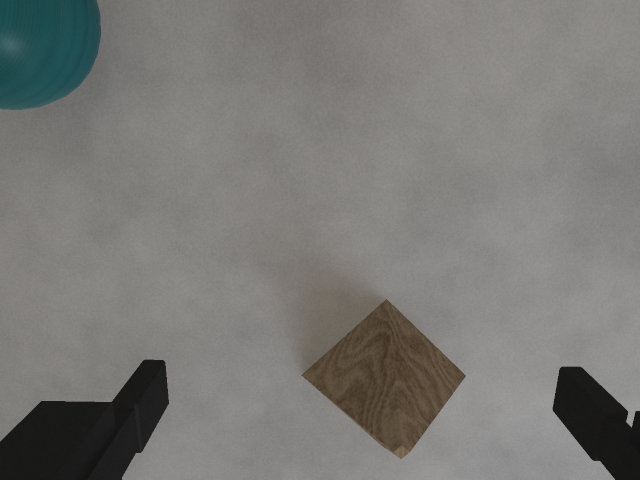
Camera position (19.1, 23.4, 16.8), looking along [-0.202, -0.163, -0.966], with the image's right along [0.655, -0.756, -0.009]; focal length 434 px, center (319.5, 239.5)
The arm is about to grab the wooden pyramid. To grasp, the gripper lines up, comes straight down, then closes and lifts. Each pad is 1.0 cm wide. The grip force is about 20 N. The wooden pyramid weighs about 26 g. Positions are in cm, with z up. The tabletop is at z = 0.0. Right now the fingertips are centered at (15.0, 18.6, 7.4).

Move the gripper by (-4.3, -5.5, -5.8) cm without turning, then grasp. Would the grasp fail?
Yes

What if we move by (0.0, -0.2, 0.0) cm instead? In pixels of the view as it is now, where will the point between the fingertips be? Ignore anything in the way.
(365, 389)

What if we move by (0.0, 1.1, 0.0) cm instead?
(328, 359)

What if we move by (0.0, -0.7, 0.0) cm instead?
(382, 402)

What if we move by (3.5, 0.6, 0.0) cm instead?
(444, 270)

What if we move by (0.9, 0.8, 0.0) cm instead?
(361, 338)

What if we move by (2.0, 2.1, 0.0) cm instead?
(351, 275)
